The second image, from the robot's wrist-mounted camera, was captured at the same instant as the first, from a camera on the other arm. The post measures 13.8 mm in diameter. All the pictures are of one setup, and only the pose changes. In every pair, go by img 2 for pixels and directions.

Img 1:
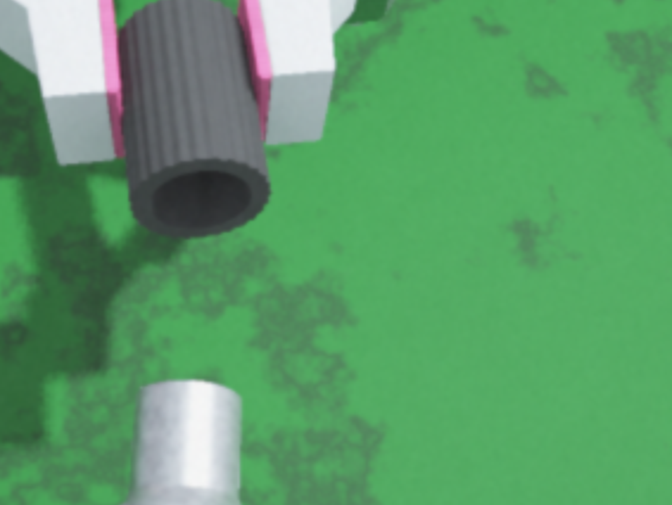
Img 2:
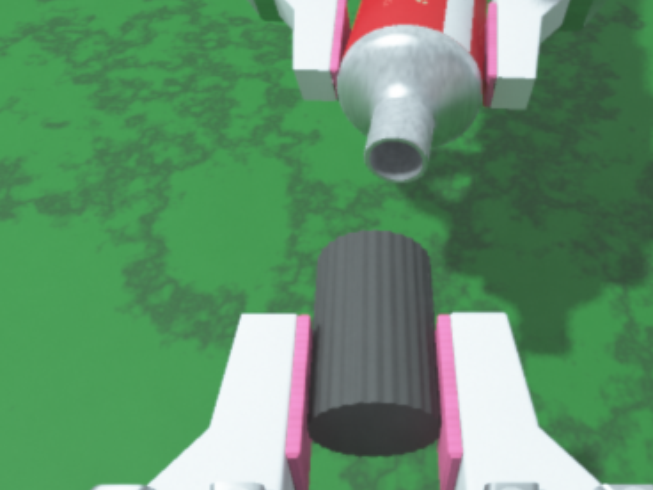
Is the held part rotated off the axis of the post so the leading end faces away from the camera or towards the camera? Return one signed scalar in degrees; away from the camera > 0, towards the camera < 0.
-2
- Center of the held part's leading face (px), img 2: (374, 264)

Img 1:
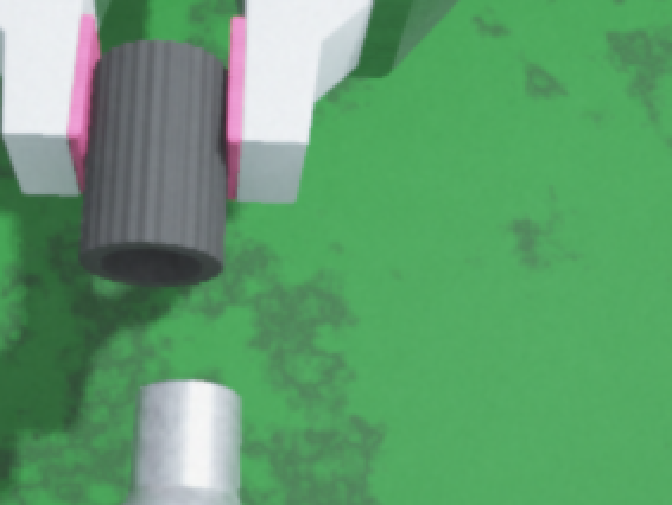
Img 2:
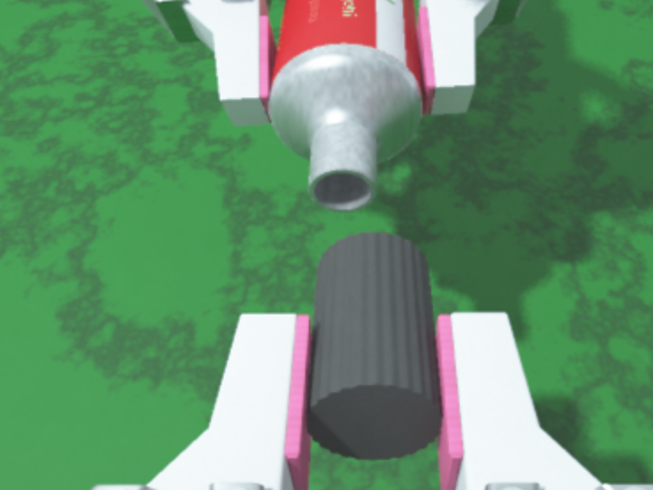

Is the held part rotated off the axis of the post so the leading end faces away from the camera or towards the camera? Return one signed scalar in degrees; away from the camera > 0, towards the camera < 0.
8
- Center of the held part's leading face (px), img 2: (373, 271)
